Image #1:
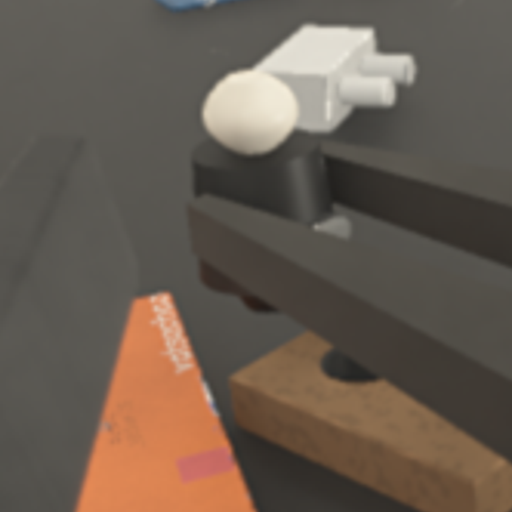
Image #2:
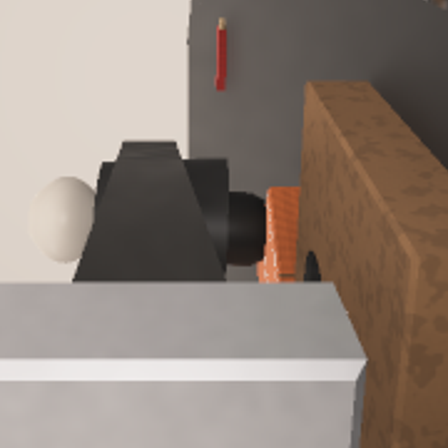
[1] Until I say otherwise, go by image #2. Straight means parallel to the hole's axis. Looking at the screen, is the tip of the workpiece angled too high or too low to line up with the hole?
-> Too low
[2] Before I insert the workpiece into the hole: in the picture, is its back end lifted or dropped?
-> Lifted
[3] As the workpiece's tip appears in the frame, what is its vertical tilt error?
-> Tip tilted down
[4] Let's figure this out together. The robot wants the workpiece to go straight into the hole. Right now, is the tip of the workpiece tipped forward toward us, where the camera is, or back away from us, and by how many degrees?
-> Forward toward us, 2 degrees.
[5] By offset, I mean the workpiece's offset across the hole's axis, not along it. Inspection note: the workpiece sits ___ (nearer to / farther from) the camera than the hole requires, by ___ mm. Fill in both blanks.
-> Farther from, 21.0 mm
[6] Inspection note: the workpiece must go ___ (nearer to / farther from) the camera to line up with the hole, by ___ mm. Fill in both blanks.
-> Nearer to, 21.0 mm
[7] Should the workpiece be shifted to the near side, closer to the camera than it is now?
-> Yes
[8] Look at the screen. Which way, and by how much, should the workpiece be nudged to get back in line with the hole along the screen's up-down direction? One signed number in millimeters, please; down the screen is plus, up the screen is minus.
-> +13.1 mm
